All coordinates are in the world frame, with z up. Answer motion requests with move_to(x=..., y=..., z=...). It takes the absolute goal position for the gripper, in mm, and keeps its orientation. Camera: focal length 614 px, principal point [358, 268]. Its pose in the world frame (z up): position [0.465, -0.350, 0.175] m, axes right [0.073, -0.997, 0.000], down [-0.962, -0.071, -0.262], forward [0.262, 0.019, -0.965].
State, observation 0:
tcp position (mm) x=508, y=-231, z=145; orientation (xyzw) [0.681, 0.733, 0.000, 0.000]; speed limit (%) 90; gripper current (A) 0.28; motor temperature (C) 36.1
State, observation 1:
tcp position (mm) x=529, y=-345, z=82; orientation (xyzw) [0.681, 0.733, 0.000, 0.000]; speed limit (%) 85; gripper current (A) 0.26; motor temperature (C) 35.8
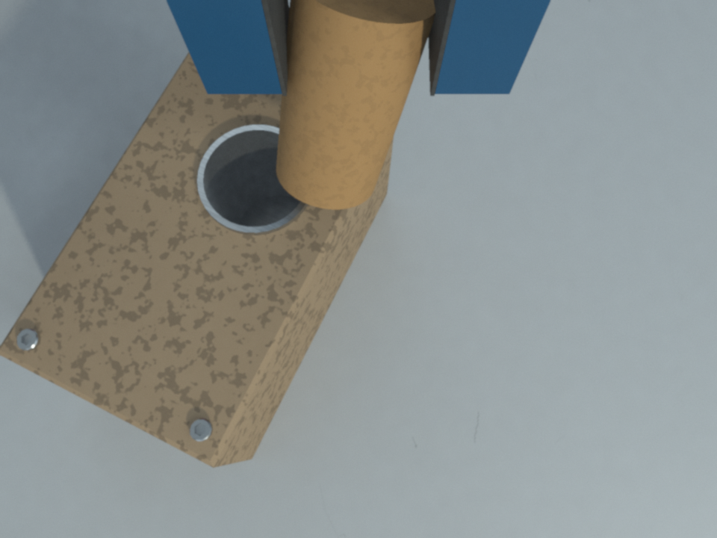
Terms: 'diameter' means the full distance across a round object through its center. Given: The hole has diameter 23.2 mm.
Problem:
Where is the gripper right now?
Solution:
x=529, y=-345, z=82
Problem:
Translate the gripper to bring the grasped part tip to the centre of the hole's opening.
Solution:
move_to(x=531, y=-329, z=73)
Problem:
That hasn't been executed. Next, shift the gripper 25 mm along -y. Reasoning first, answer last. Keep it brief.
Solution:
Now at x=529, y=-345, z=82
Move by x=0, y=-25, z=0
x: 529 + 0 = 529
y: -345 - 25 = -370
z: 82 + 0 = 82
So: move_to(x=529, y=-370, z=82)
